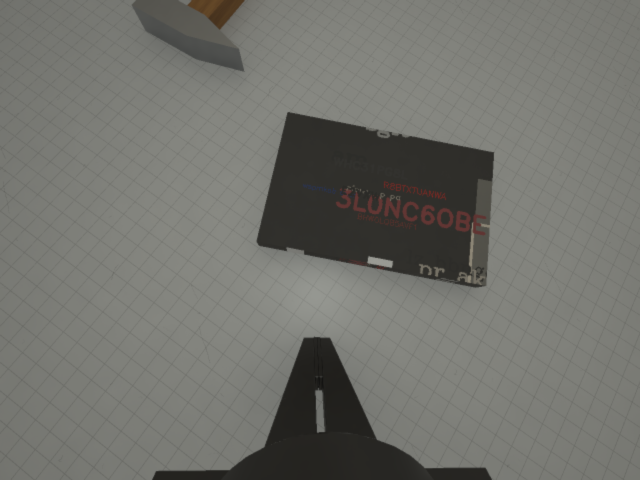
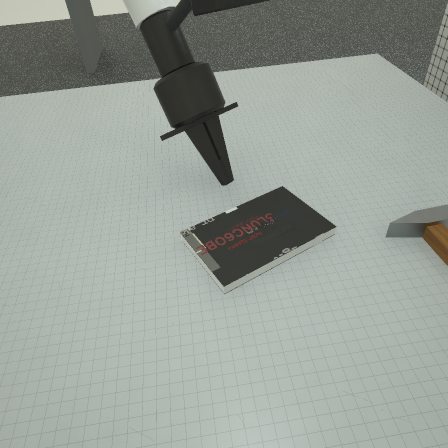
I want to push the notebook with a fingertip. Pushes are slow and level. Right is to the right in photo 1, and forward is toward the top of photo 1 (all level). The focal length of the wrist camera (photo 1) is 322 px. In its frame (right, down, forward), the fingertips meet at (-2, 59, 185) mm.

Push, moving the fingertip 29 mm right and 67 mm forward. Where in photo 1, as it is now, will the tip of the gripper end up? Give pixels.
(363, 231)

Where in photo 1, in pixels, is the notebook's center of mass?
(379, 197)

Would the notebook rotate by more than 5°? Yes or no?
No
